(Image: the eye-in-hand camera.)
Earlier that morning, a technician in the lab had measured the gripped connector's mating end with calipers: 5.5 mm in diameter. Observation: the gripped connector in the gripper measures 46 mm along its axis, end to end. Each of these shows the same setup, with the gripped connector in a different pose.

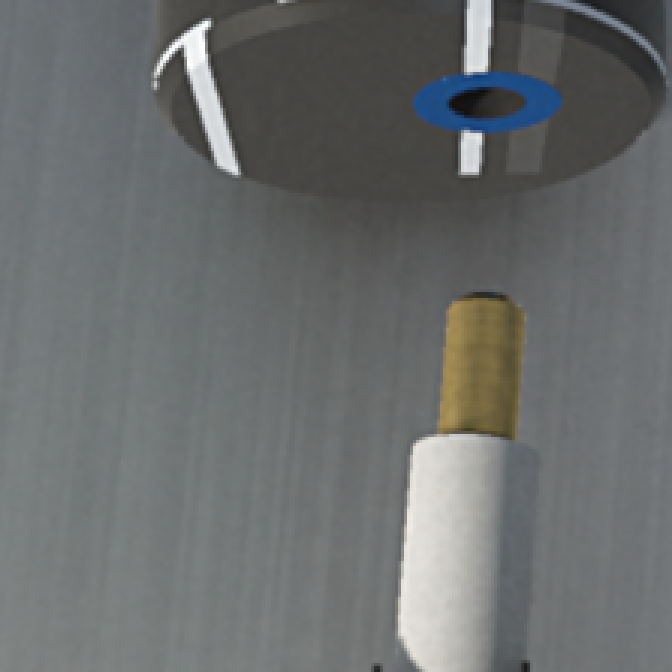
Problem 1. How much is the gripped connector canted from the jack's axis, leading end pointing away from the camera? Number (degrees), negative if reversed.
5
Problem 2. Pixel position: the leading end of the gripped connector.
(488, 302)
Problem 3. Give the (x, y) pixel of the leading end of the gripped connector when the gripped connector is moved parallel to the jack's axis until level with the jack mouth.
(485, 82)

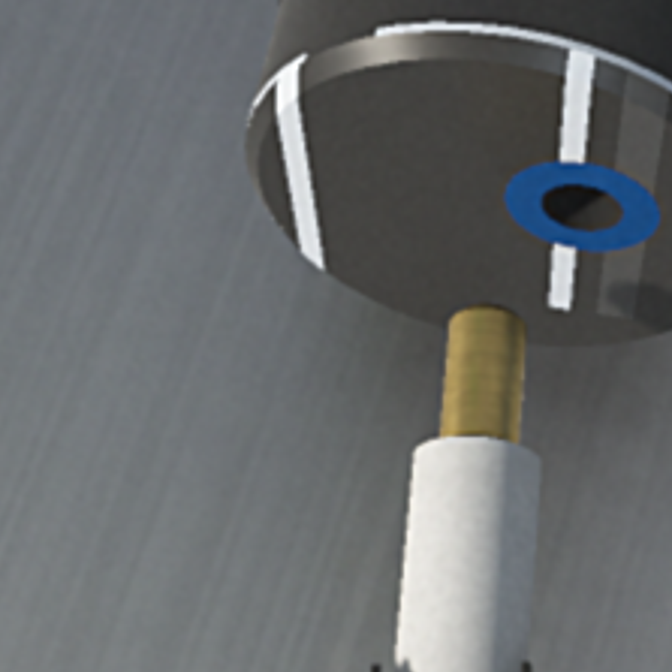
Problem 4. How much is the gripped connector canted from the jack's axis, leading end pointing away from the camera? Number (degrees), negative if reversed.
-3
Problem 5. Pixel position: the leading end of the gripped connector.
(489, 315)
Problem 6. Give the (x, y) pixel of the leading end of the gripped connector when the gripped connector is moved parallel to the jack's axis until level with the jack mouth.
(506, 235)

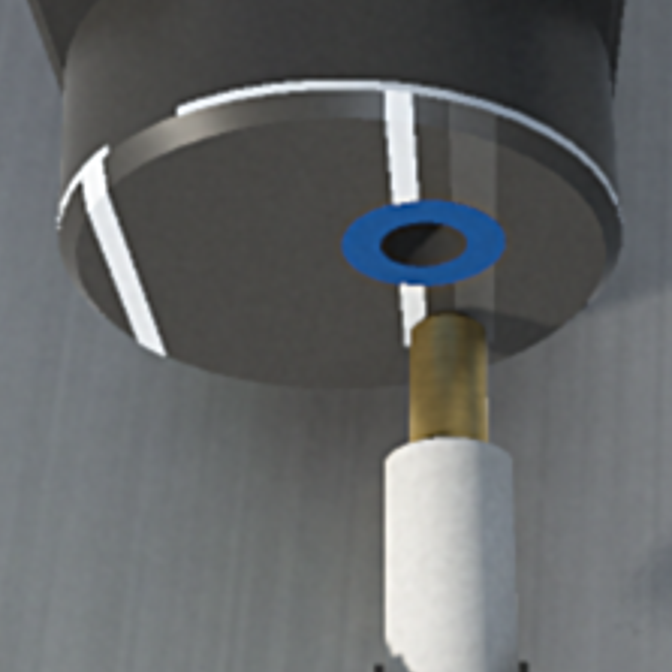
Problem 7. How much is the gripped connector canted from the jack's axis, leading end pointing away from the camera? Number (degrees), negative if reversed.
0
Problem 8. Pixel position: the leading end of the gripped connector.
(447, 323)
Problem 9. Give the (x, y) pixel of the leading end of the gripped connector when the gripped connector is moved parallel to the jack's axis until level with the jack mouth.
(447, 320)

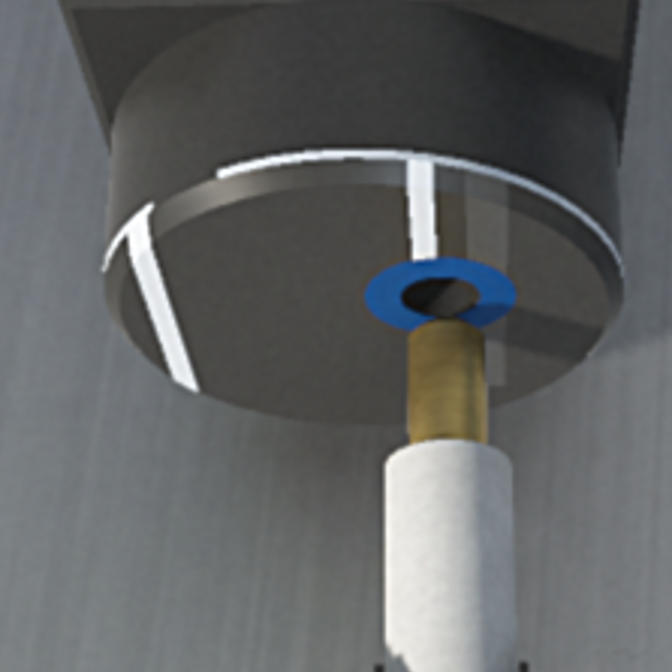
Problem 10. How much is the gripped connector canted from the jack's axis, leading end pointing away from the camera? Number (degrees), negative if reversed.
1
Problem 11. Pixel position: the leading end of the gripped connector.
(446, 329)
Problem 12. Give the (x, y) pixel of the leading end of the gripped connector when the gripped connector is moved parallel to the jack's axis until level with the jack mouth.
(446, 309)

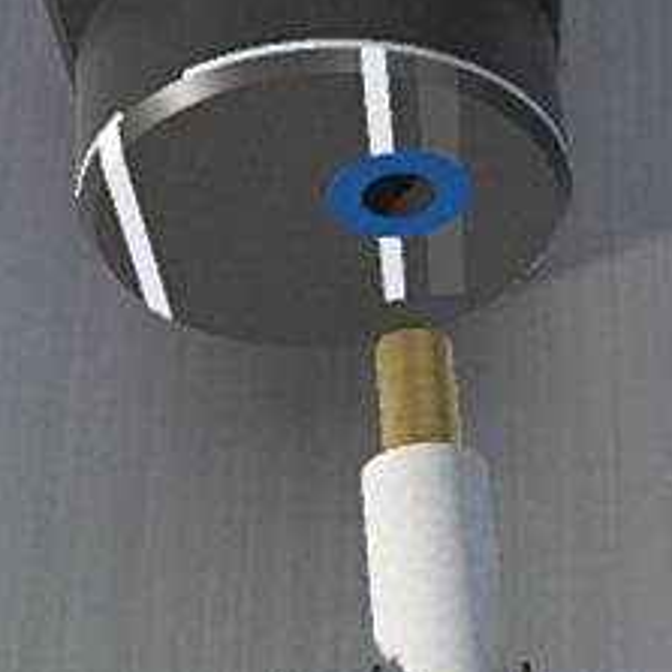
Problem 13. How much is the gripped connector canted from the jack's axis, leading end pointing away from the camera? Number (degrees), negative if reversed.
0
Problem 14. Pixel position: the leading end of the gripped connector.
(412, 338)
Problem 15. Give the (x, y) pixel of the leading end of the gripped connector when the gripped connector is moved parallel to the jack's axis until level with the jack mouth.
(399, 196)

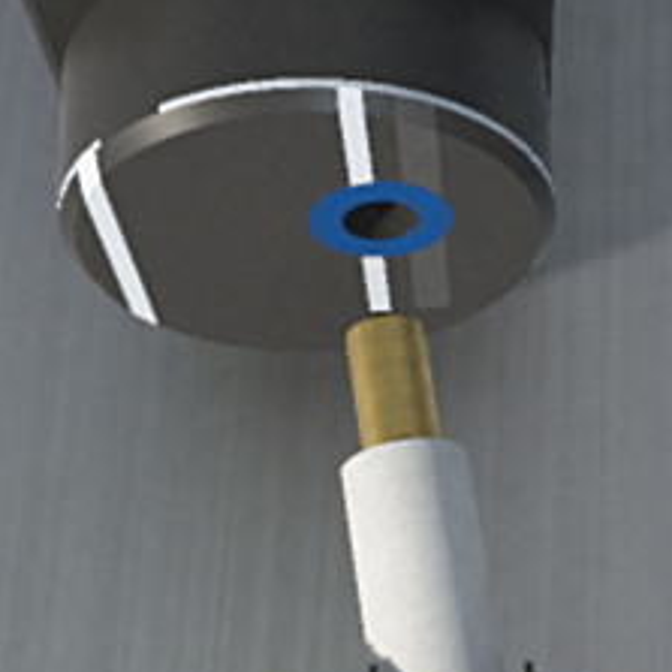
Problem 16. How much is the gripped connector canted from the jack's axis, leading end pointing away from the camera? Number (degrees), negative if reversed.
-1
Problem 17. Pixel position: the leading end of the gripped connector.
(382, 323)
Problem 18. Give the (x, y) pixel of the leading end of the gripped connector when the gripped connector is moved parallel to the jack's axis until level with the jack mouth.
(377, 195)

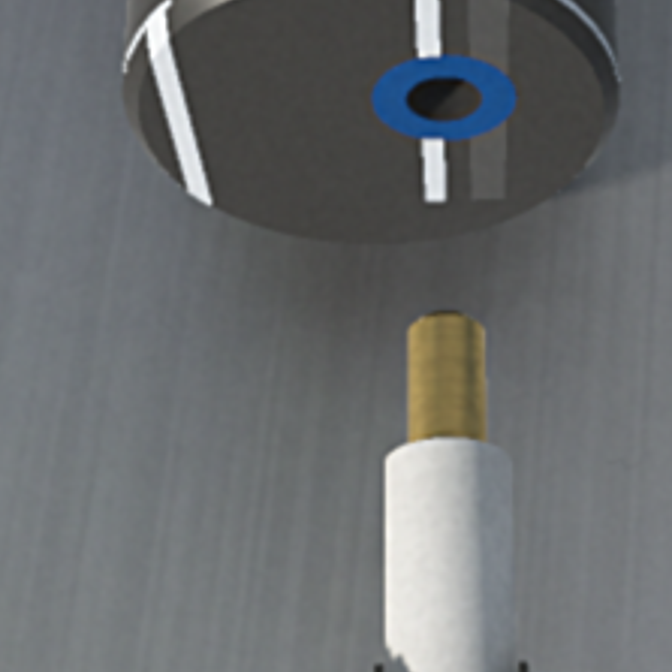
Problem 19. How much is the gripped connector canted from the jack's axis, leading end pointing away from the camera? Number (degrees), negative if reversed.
0
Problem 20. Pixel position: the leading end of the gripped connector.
(446, 322)
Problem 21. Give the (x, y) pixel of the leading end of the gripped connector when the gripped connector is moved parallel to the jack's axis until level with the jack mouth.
(443, 99)

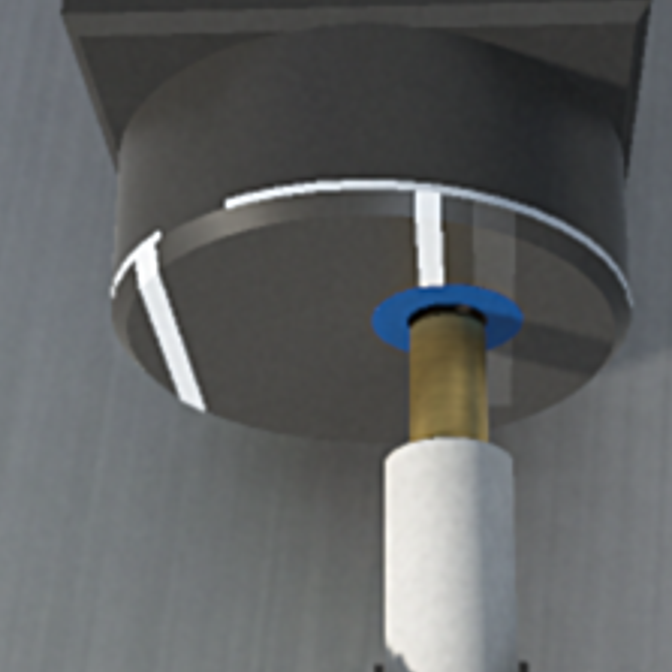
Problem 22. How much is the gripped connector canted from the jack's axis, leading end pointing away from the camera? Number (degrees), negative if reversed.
0
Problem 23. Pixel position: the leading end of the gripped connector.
(447, 323)
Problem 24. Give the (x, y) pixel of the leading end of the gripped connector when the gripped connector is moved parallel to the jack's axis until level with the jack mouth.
(447, 321)
